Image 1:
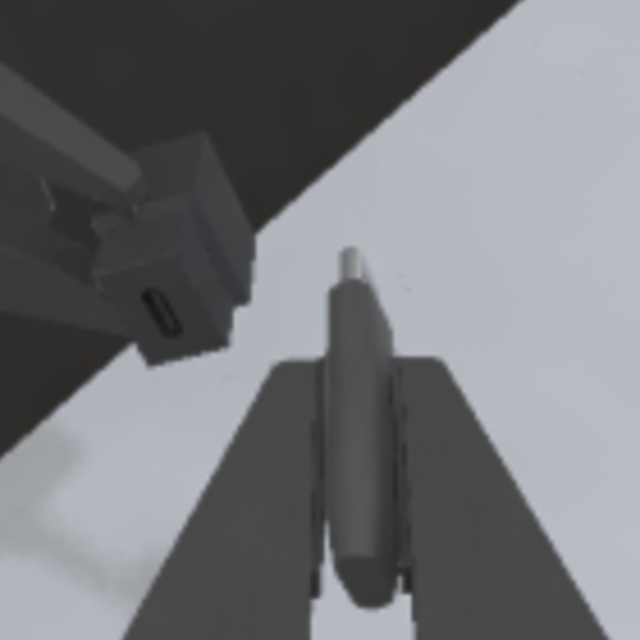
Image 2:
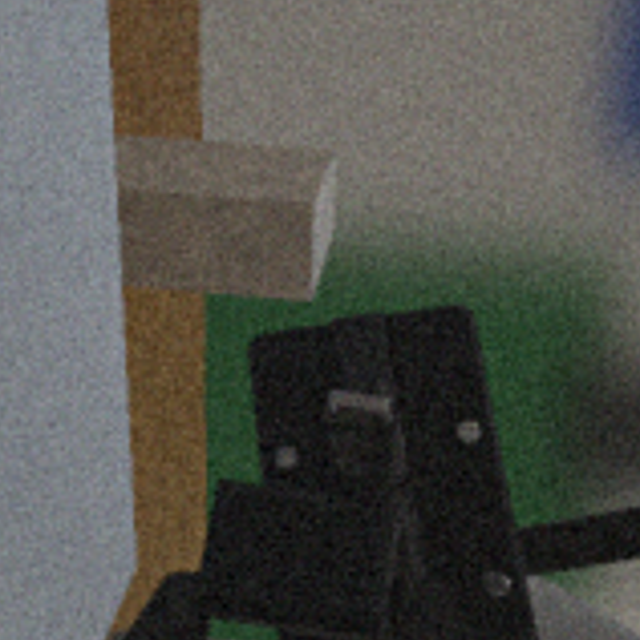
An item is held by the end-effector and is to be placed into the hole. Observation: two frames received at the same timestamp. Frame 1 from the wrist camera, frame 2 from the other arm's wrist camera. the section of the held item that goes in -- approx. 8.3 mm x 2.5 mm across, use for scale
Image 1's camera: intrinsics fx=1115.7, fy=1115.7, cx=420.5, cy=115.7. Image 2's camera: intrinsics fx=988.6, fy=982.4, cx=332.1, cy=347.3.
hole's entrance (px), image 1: (162, 314)
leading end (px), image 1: (359, 271)
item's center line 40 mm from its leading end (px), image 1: (365, 579)
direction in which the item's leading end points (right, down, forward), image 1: [-0.06, -0.55, 0.83]
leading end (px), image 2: (359, 401)
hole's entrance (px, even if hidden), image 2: (317, 582)
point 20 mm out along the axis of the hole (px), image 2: (330, 600)
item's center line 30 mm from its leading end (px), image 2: (370, 455)
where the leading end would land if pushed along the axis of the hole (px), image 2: (357, 395)
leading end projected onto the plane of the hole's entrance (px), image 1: (359, 255)
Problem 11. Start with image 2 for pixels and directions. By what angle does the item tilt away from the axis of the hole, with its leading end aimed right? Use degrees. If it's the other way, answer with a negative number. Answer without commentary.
0.0
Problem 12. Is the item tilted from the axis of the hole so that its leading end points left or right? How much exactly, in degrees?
0.0°
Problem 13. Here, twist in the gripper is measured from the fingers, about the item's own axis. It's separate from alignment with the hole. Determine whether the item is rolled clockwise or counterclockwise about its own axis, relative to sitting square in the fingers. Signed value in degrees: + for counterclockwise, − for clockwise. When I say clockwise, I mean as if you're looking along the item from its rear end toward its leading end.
18.9
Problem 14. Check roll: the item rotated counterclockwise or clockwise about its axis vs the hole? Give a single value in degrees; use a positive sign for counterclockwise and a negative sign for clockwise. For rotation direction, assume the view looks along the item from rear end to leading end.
2.1
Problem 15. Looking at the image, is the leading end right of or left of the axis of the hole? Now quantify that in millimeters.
right, 5.4 mm
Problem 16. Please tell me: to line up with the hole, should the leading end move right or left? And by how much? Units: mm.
left, 5.4 mm
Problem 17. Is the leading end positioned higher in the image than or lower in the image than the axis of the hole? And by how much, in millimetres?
higher, 24.8 mm
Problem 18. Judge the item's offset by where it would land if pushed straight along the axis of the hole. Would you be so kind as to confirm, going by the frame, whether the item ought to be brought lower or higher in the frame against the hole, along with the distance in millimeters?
Lower, 24.8 mm
